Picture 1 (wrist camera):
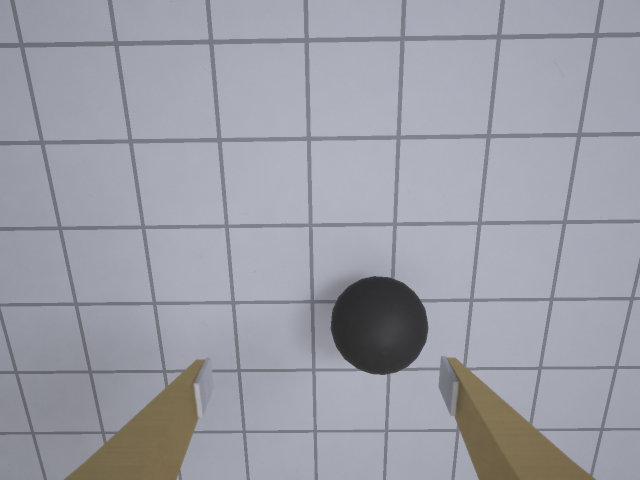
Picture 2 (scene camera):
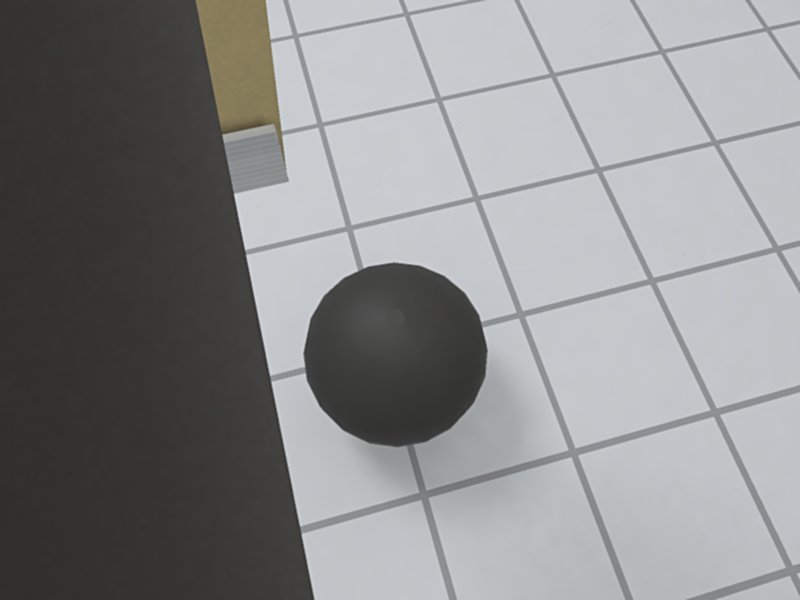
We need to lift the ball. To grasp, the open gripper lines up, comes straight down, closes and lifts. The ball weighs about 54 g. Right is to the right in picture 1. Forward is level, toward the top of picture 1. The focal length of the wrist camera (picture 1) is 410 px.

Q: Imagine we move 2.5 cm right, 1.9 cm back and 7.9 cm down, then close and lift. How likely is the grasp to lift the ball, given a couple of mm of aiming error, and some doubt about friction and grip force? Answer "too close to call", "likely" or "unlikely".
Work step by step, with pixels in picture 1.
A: Open fingertips: (294, 317) and (443, 316)
Their height above the table: 3.1 cm
Way in: clear.
The fingers overlap it by 2.5 cm from their tips.
Width at the pads: 5.5 cm
Once gripped, the pads press on it about 10° from head-on.
Weight: about 54 g
Center of mass: (378, 324), 0.6 cm horizontally from the middle of where it's gripped
The pads can hold that.
Answer: likely

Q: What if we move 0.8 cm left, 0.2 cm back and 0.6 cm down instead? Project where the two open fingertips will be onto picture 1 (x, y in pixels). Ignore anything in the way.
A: (197, 367) and (414, 365)

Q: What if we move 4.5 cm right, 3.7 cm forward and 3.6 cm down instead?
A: (332, 250) and (529, 248)
